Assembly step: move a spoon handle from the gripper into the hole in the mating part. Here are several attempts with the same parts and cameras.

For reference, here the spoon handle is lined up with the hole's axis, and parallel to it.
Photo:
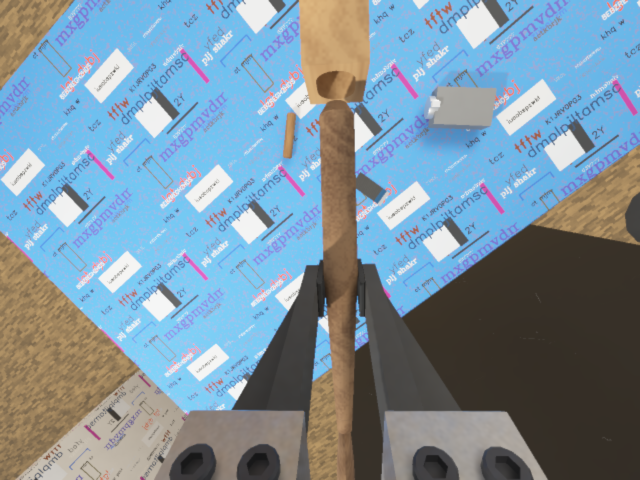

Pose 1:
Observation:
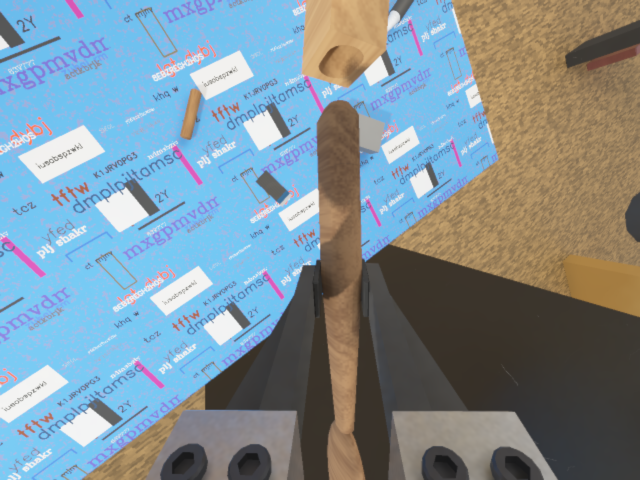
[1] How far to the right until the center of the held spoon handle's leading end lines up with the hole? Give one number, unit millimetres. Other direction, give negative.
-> 0.3
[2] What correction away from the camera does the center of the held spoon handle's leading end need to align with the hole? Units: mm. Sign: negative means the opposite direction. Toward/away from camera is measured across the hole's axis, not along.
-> 4.2
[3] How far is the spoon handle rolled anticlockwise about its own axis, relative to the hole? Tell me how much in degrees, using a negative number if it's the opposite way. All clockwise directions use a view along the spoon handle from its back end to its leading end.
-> 0
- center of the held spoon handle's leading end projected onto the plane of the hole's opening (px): [339, 54]
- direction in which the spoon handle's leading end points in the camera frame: [-0.03, -1.00, -0.06]
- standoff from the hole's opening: 16.1 mm

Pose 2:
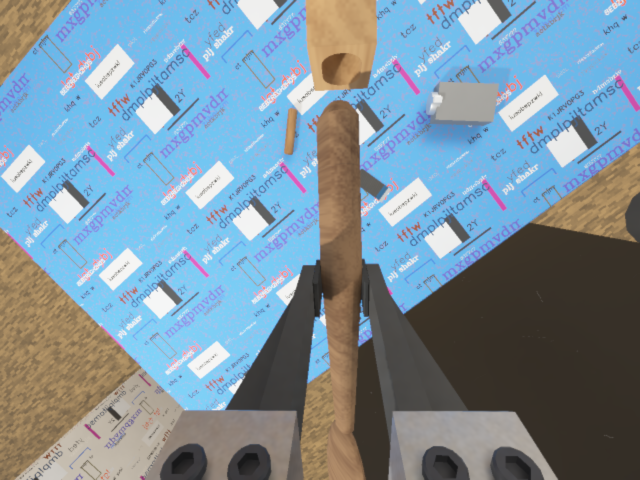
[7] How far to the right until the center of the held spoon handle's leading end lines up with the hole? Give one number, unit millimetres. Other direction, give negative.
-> 1.8
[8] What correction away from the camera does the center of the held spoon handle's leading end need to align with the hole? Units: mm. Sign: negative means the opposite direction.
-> -0.9
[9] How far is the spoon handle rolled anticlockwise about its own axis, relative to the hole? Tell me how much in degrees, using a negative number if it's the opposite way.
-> -27
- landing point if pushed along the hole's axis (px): [335, 72]
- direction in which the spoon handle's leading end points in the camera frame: [-0.03, -1.00, -0.06]
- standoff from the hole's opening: 10.3 mm

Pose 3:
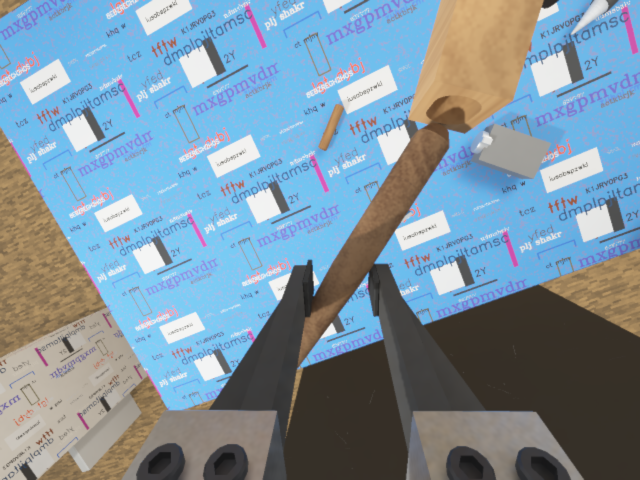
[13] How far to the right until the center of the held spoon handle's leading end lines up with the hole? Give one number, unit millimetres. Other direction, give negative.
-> 2.4
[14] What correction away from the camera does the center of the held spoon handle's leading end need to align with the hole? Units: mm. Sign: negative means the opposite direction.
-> -8.8
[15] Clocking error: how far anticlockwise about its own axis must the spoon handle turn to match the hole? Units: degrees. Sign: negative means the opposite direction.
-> -1
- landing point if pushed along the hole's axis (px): [439, 123]
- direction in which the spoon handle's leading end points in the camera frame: [0.53, -0.84, -0.09]
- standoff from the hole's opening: 2.5 mm

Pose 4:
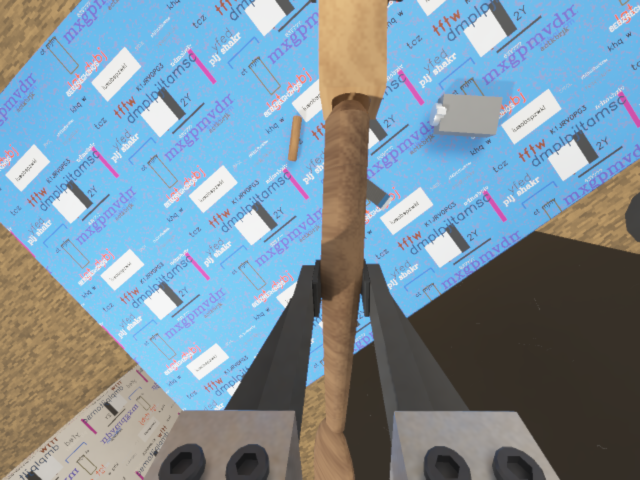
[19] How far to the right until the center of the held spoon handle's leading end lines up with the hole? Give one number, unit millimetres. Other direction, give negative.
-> 1.1
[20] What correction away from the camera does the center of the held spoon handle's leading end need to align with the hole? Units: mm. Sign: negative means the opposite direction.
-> 1.8
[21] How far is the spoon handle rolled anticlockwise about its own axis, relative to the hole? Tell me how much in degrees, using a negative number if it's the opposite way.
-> -30
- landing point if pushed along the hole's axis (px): [347, 103]
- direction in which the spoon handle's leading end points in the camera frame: [0.03, -1.00, -0.07]
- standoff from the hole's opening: 0.9 mm

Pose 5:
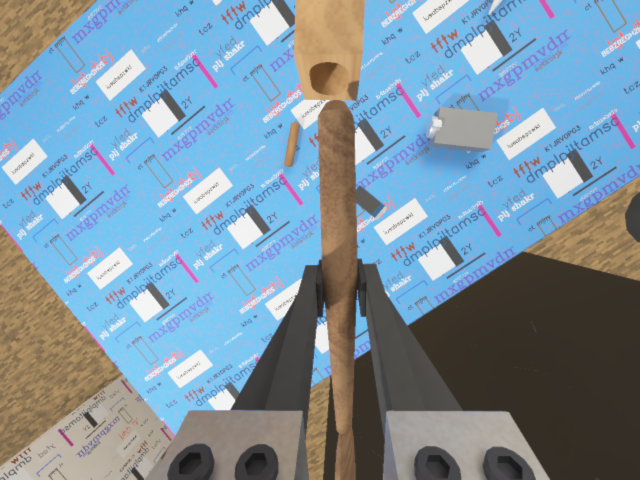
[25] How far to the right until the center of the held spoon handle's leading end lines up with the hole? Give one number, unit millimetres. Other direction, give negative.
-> -2.5
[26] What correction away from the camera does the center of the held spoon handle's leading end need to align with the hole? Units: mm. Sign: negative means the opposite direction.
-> -0.6
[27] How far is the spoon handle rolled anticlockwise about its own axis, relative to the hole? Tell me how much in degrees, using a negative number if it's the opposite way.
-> 8
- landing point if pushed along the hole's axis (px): [337, 81]
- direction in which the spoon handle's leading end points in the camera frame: [-0.03, -1.00, -0.06]
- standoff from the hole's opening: 7.8 mm
